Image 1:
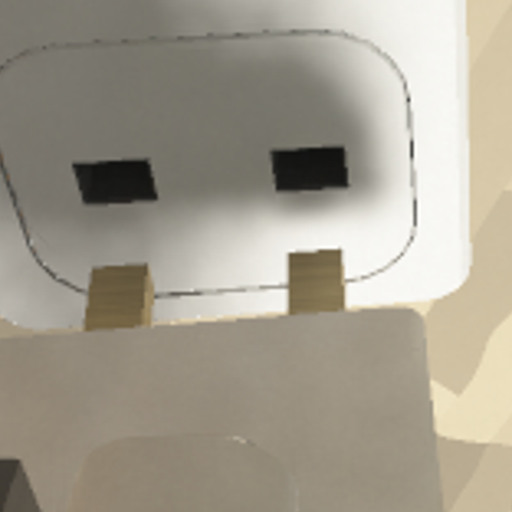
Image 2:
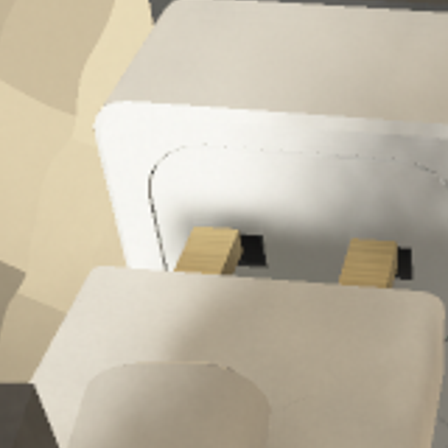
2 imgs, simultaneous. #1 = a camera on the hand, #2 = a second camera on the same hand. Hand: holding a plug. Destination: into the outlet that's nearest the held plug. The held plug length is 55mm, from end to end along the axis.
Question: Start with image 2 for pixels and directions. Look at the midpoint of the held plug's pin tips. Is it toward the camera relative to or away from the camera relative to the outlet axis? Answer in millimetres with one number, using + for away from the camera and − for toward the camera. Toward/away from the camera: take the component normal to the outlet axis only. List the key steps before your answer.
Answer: Image 2: tip at (296, 242), outlet at (310, 255)
Image 1: tip at (220, 267), outlet at (213, 175)
Let g be the gap along the axis, d the offset away from image 2's camera, and s the offset to the right in image 2
s ≈ -2.4 mm
In image 2 it looks -1.1 mm out along the axis: 0.67 g + 0.74 d + 0.01 s = -1.1
In image 1 it looks 10.4 mm out along the axis: 0.63 g - 0.77 d - 0.1 s = 10.4
Solving: g = 6.8 mm, d = -7.6 mm
Answer: -7.6

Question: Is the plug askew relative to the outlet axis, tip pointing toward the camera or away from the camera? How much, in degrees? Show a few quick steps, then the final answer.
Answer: Tip at (296, 242)
20 mm back along its center line: (262, 343)
If it were straight, that would be at (262, 343)
The difference has a component of 0.0 px toward the camera
At about 5.48 px/mm, that's 0.0 / 5.48 = 0.0 mm
Its back end leans asin(0.0 / 20) = 0° that way
Answer: 0 degrees

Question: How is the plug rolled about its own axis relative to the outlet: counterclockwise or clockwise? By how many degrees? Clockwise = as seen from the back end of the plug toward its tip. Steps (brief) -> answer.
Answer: Across its tip, its midline runs from (197, 235) to (398, 250)
Matched to the outlet, that would run from (197, 234) to (398, 251)
So it's rolled about 0°
Answer: 0 degrees

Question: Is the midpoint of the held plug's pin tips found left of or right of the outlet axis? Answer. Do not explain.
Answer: Left
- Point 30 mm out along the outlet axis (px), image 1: (203, 366)
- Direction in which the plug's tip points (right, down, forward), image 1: [-0.12, -0.73, 0.67]
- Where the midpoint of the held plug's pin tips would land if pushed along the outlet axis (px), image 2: (307, 212)
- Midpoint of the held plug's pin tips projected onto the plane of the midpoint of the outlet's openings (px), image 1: (222, 228)
